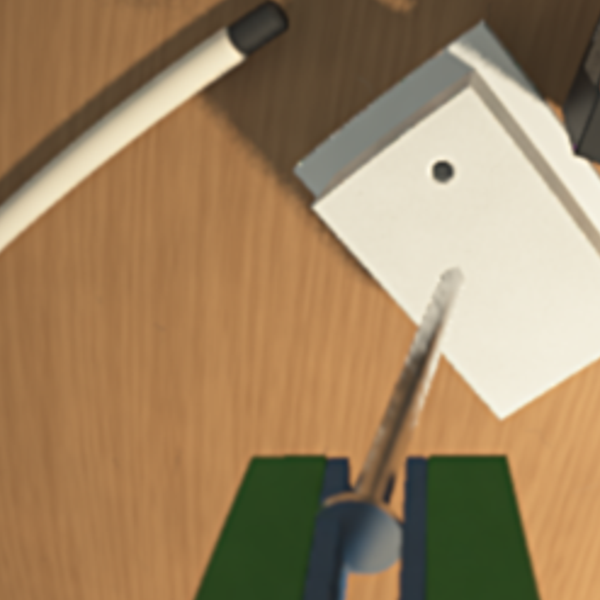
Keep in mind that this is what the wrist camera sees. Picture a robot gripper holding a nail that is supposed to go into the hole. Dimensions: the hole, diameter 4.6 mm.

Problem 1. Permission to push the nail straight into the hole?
Not yet. Swing the nail's rear end 4° to the right, pivoting on its tip. Shift the nail 7 mm to the left and 7 mm toward the viewer. Then slide it straight in.
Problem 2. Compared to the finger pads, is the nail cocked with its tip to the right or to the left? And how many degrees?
Right, 8°
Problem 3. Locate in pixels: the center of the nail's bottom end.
(457, 267)
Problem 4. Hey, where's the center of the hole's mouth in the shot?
(441, 171)
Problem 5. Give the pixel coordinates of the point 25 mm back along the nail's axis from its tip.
(434, 326)
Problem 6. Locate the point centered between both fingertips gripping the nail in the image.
(379, 489)
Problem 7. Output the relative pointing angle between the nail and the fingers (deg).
8°
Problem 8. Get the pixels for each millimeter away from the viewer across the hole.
4.8
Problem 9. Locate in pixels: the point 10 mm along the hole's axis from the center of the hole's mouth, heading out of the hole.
(437, 184)
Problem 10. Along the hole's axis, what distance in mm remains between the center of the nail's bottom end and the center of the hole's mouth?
Can't tell exactly from nearly end-on: roughly 18 to 37 mm. A look from the side would help.
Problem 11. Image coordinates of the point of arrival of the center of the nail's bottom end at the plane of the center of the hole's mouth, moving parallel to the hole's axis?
(467, 212)
